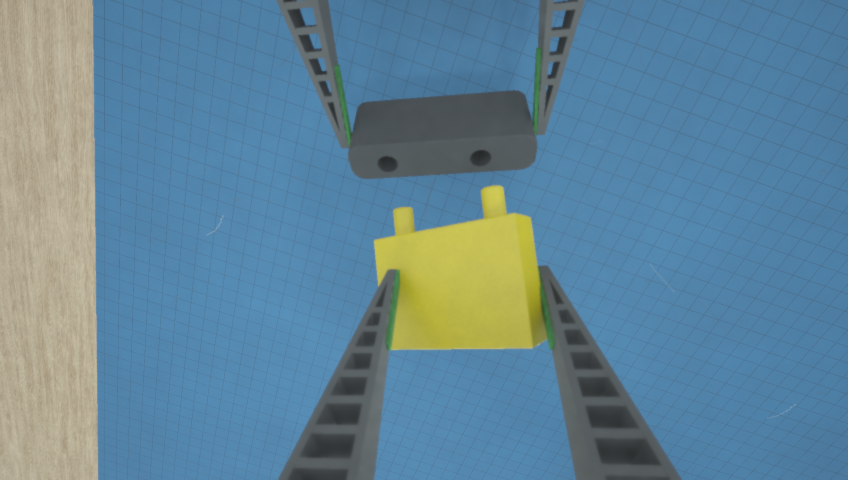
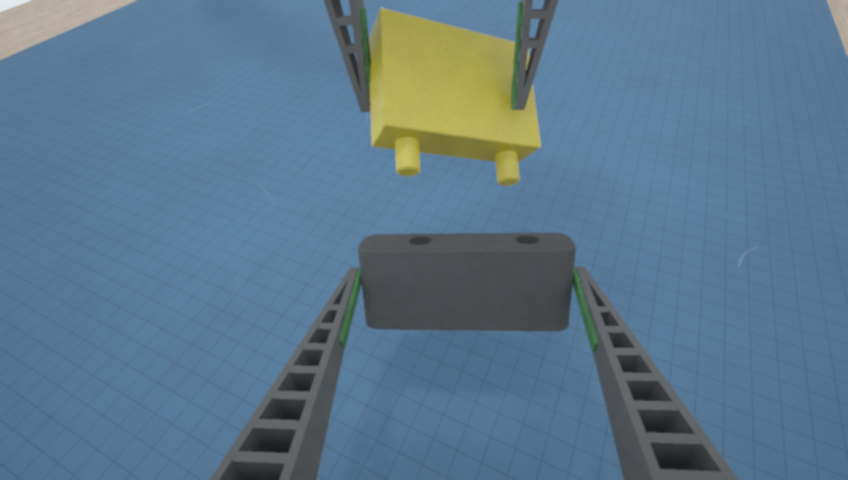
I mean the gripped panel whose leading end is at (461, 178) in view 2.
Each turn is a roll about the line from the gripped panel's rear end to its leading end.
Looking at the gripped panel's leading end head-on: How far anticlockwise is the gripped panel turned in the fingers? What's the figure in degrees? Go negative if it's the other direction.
-26.8
